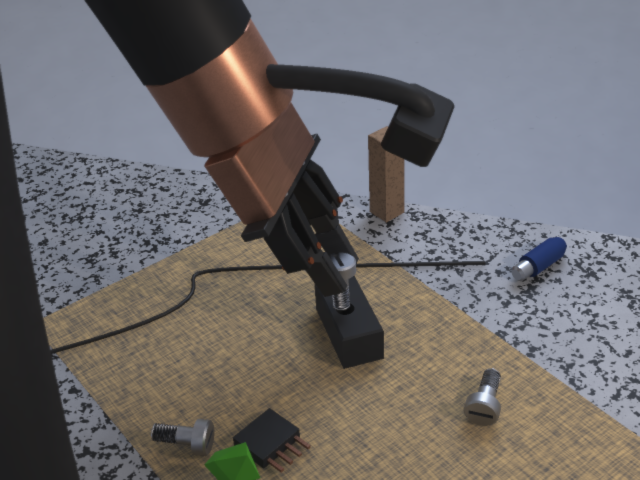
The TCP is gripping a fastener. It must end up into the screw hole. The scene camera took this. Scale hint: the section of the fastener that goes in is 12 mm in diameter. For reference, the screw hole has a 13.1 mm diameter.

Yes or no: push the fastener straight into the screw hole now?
No. Tilt the fastener's upper end 7 degrees towards the camera, pivoting on its bottom. Shift the fastener 2.4 mm right and 5.8 mm away from the camera. Then slide it straight in.
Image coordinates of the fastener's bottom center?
(341, 305)
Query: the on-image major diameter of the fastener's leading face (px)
17 px
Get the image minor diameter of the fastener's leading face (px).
9 px
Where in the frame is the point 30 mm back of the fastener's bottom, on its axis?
(339, 269)
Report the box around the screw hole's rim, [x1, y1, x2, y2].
[335, 302, 354, 314]
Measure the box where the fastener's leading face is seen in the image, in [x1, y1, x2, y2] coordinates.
[333, 300, 349, 310]
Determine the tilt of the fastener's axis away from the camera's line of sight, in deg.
55 degrees
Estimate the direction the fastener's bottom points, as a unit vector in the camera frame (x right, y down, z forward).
[0.06, 0.86, 0.51]
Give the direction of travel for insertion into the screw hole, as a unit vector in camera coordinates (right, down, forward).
[0.05, 0.79, 0.61]
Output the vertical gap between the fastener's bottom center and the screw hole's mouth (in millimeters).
8.1 mm
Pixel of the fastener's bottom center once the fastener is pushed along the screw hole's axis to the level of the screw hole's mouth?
(341, 314)
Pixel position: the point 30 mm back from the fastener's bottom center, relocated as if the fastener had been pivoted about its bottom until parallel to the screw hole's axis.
(339, 272)
